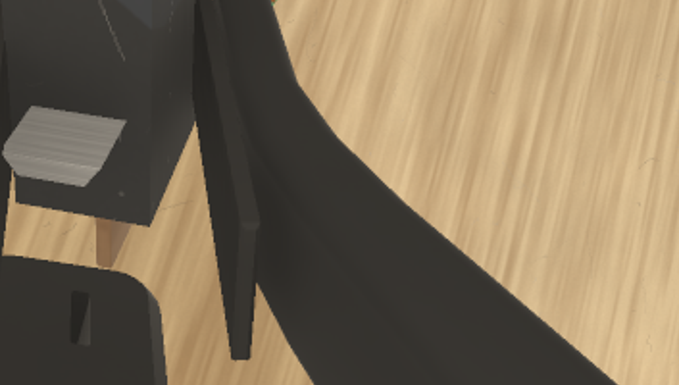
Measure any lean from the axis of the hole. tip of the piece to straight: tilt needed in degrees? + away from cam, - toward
-6.0°
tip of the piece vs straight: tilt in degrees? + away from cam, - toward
+6.0°
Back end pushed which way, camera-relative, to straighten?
Away from the camera.
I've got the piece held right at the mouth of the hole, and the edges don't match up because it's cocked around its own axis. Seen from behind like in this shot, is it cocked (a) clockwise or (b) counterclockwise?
a
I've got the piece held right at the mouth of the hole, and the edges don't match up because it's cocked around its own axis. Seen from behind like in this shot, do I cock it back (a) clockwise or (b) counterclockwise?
b
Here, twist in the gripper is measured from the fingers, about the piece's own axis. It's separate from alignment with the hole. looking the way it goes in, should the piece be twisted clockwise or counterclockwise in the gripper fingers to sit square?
counterclockwise
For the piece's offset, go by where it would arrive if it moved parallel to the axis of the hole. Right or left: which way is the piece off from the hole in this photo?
It's off to the right.
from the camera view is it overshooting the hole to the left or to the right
to the right
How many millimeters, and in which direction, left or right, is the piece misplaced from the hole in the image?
2 mm, right
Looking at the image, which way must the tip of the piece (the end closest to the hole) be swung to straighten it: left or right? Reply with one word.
left
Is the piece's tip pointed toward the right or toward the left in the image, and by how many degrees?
Toward the right, 12.5°
